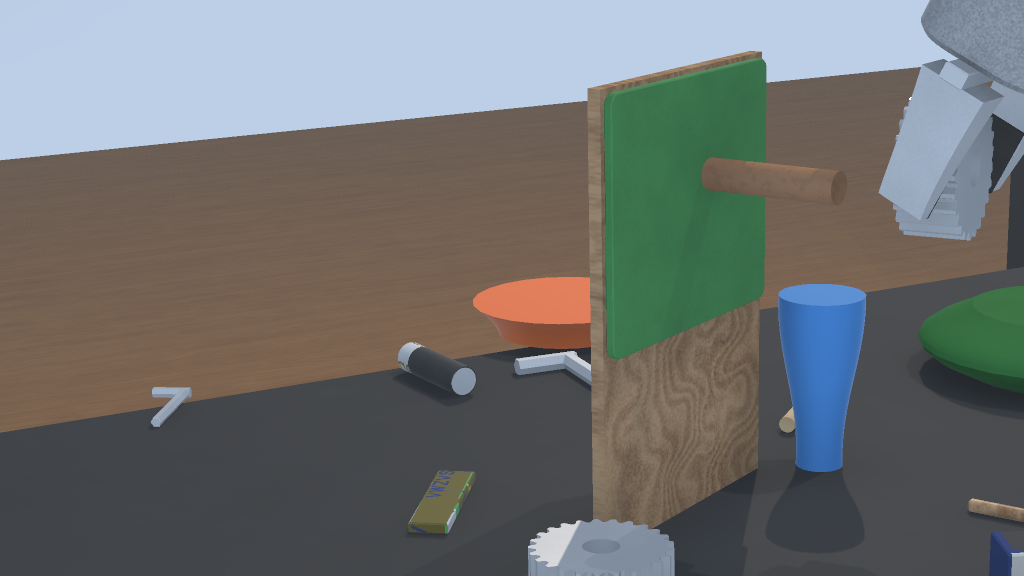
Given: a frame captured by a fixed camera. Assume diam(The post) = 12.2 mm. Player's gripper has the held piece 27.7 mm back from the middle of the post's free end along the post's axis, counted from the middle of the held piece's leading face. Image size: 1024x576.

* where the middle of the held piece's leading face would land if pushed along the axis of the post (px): [840, 156]
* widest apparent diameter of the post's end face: 34 px
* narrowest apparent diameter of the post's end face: 16 px
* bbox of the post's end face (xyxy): [831, 171, 847, 205]
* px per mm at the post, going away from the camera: 1.3
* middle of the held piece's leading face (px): [913, 163]
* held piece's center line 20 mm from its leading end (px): [971, 167]
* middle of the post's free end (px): [839, 188]
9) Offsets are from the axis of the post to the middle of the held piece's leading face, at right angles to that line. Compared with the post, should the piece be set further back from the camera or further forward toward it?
Further back
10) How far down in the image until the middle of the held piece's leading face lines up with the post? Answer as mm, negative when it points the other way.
11.1
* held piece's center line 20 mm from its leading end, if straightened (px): [968, 169]
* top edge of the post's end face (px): [841, 171]
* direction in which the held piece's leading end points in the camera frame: [-0.88, -0.10, 0.47]
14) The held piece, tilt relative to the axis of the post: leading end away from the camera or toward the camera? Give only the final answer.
toward
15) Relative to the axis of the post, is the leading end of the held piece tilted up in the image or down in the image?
down
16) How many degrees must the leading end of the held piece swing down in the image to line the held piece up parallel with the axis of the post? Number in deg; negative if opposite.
-2
